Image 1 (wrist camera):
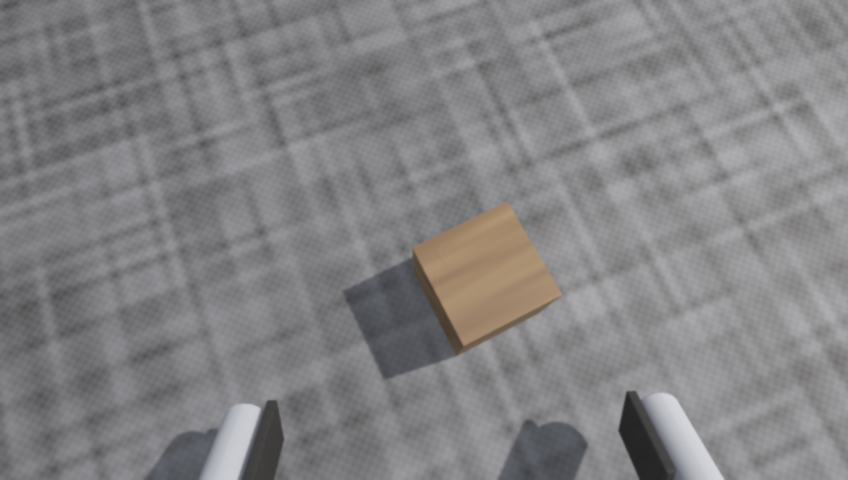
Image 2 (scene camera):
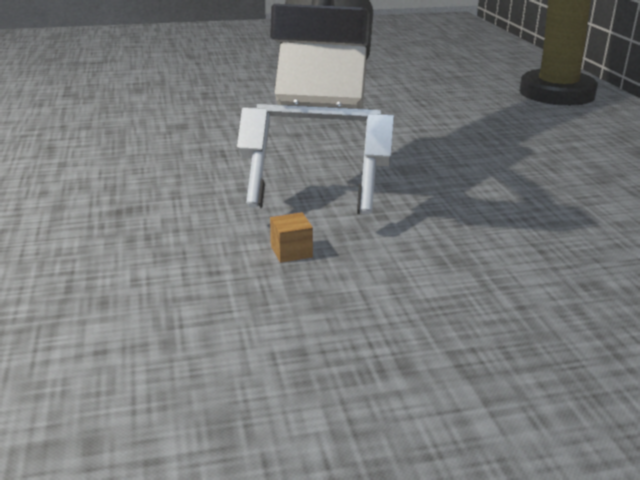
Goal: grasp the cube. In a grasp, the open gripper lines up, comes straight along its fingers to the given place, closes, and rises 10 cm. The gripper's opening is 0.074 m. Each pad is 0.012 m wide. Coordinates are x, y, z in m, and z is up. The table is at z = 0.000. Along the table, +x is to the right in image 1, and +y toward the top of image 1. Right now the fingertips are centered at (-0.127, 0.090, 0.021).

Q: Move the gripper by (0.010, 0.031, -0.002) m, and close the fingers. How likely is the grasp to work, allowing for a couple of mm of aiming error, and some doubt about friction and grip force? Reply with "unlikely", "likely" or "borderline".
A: likely

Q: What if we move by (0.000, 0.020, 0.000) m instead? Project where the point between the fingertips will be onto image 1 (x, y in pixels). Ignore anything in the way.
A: (450, 321)

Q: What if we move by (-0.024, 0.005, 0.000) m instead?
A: (344, 388)

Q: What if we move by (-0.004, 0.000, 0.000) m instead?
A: (435, 414)
